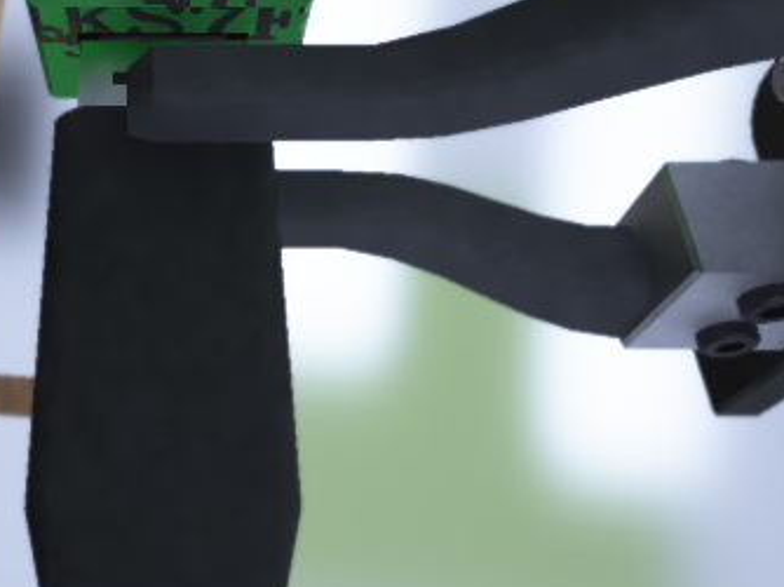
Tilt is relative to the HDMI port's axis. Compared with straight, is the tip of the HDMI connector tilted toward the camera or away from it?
The tip is tilted 10° away from the camera.
